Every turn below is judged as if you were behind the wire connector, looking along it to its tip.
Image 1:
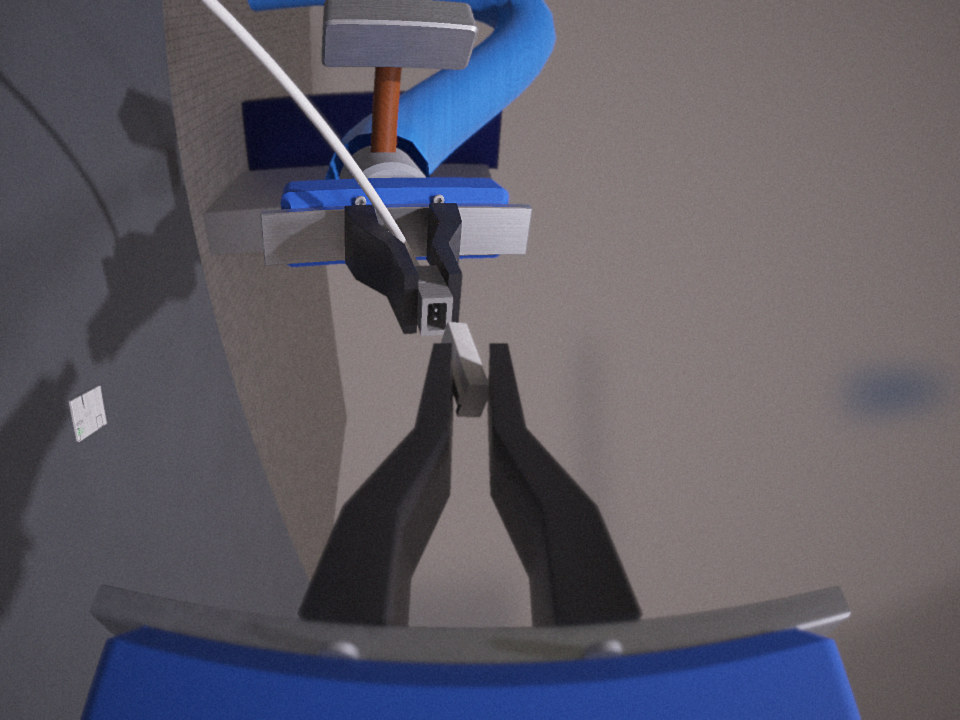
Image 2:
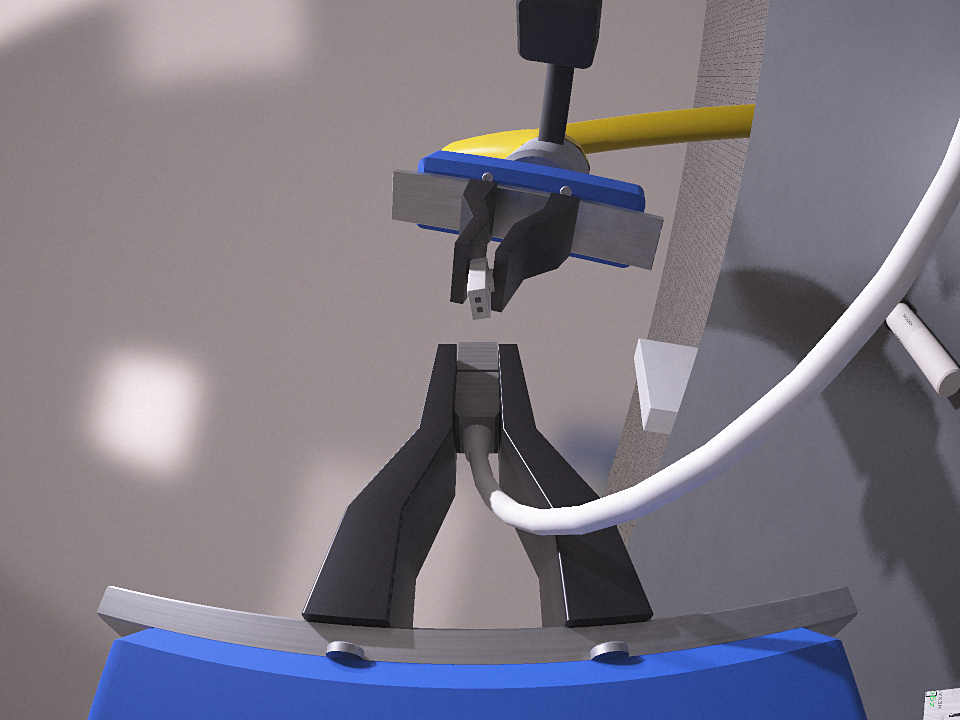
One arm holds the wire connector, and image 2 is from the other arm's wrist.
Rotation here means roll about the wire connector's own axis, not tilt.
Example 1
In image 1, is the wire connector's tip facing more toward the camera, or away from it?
away
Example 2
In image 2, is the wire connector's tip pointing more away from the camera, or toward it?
toward
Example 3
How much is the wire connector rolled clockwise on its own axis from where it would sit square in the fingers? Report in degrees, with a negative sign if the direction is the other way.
16
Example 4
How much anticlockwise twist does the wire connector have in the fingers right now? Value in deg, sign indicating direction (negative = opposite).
-16
